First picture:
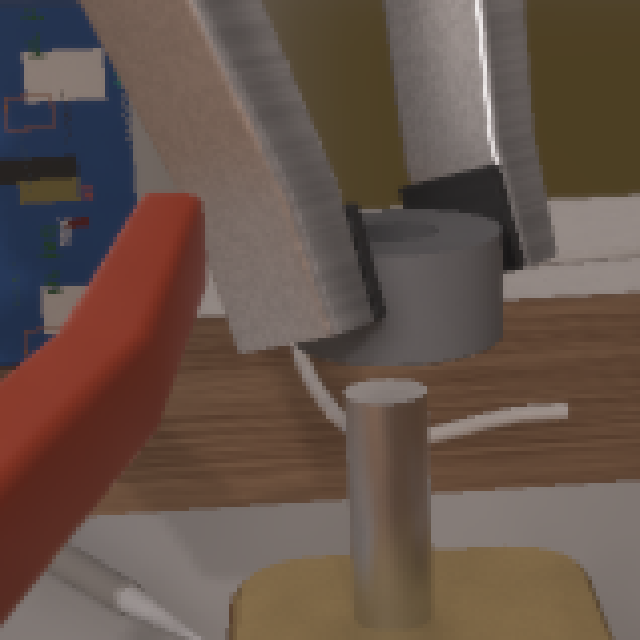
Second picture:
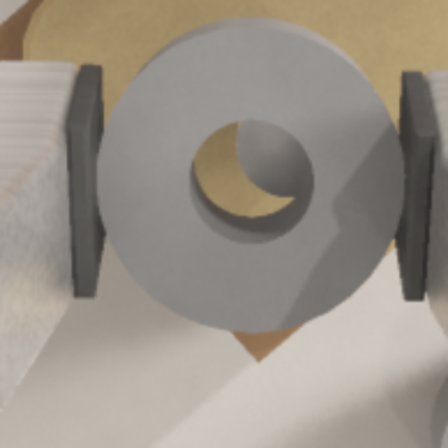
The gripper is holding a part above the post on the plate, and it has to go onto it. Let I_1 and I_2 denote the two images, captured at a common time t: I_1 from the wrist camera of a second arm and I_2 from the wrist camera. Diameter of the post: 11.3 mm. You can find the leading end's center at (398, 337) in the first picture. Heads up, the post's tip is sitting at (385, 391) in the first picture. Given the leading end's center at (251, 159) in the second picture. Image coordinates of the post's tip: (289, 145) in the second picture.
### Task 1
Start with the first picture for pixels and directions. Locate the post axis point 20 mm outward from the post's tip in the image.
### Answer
(380, 248)

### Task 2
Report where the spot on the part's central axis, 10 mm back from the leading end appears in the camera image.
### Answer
(396, 266)

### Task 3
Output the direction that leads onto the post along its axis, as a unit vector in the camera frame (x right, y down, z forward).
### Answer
[0.02, 0.97, 0.23]

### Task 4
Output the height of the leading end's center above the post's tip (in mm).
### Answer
6.6

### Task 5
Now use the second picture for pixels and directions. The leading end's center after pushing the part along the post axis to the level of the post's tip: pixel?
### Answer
(251, 151)

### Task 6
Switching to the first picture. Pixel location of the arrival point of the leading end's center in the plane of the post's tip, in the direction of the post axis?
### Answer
(400, 383)

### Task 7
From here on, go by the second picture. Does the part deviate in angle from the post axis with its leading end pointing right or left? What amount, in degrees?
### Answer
0°

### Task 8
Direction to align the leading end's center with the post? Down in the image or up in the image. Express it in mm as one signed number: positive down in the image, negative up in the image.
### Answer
-0.6

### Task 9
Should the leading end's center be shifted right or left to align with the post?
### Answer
Right

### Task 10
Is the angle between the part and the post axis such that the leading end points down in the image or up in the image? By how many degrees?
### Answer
0°

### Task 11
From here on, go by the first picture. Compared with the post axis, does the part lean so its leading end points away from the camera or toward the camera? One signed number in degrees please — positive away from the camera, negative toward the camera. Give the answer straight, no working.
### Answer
0

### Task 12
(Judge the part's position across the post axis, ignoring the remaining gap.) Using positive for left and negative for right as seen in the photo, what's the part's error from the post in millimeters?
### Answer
-2.0 mm

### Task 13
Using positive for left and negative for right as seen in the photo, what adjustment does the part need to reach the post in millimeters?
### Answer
+2.0 mm
